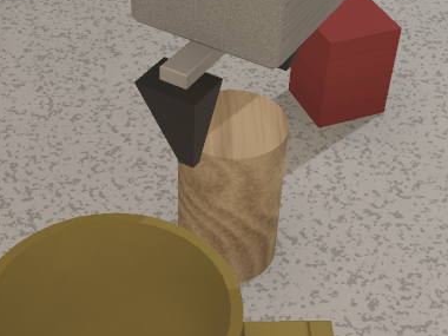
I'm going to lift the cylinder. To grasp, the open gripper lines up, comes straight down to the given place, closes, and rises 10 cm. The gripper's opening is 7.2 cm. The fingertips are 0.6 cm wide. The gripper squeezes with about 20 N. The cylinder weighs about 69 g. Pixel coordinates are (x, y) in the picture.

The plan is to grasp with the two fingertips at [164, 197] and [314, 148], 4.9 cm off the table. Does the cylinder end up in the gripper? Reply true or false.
true
